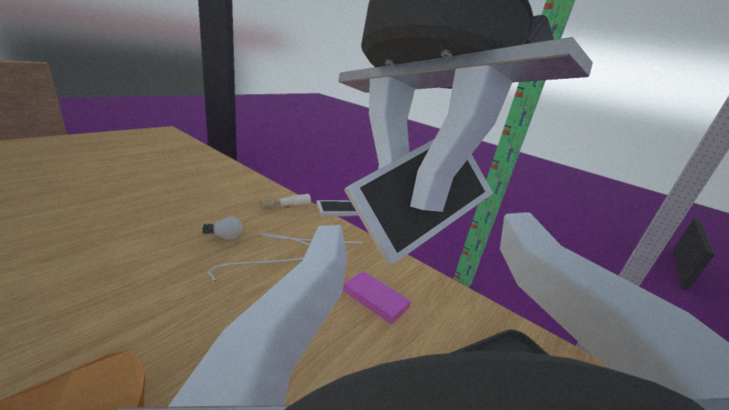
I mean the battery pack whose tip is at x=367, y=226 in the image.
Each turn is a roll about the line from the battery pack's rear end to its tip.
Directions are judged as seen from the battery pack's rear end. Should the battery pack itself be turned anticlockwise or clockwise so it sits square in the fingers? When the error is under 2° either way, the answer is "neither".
Anticlockwise
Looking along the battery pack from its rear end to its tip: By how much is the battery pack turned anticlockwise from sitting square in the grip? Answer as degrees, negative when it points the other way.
-29.0
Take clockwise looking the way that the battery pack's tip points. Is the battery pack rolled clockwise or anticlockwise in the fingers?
Clockwise
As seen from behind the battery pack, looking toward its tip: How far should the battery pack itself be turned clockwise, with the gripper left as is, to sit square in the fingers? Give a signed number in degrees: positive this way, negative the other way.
-29.0
